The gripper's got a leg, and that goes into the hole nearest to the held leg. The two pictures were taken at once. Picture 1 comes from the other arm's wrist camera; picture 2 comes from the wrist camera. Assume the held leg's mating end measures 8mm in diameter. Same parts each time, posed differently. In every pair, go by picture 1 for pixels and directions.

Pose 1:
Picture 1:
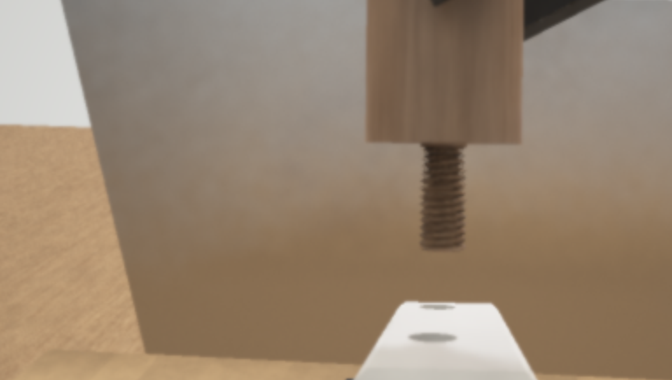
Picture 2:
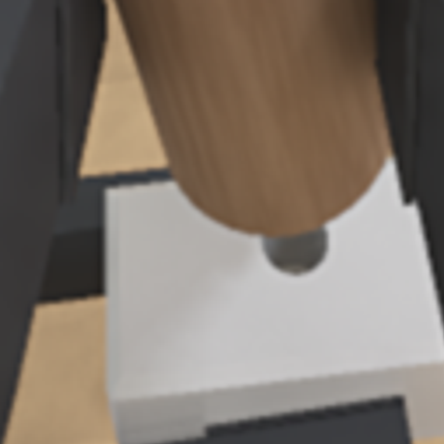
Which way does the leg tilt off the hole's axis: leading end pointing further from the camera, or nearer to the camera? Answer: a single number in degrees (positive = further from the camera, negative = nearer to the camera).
7.5

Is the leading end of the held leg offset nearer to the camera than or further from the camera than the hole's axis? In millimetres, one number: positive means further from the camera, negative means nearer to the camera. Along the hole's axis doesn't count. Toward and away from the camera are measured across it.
-0.2

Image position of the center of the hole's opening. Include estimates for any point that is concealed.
[432, 337]

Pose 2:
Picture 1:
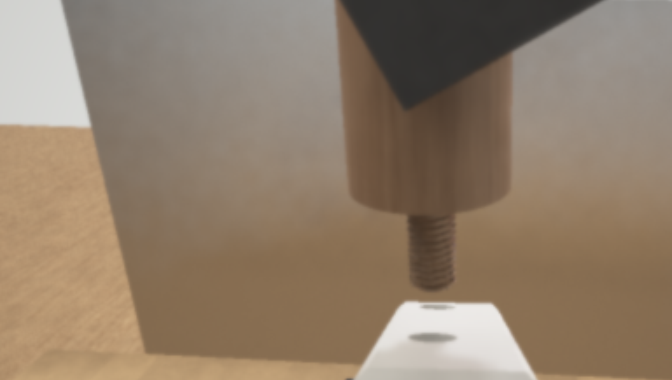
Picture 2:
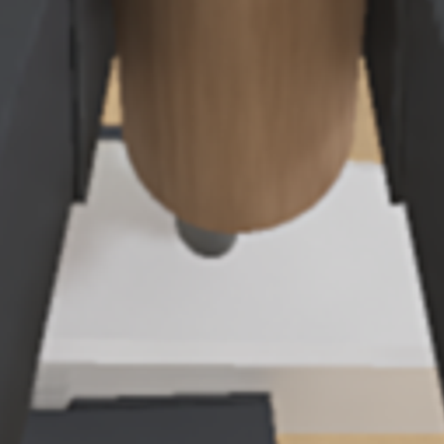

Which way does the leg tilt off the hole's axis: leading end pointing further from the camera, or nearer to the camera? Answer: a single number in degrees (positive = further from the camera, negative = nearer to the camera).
23.4

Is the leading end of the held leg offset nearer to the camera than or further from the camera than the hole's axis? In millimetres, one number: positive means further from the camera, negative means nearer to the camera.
0.0

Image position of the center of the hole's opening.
[432, 337]

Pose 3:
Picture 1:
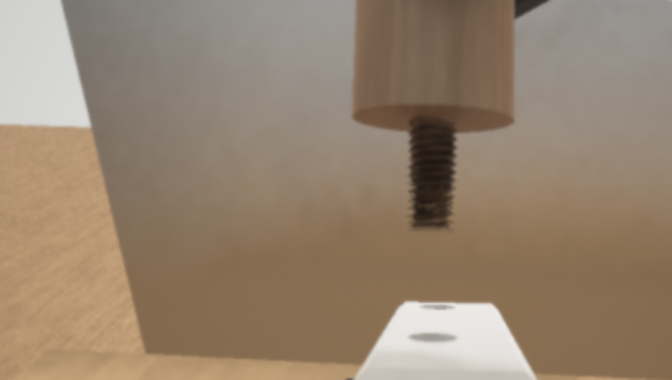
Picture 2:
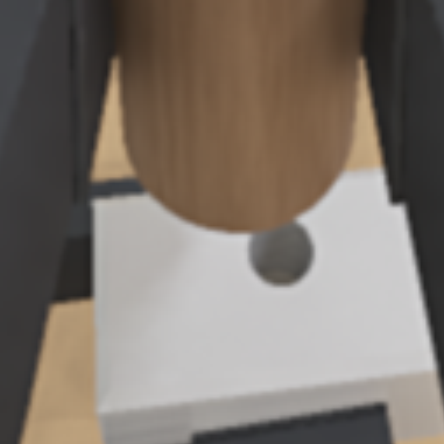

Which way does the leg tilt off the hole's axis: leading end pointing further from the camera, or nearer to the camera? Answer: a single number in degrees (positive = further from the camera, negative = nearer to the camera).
0.0

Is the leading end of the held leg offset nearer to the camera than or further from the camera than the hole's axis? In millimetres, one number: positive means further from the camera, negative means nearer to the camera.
-5.5

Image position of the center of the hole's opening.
[432, 337]
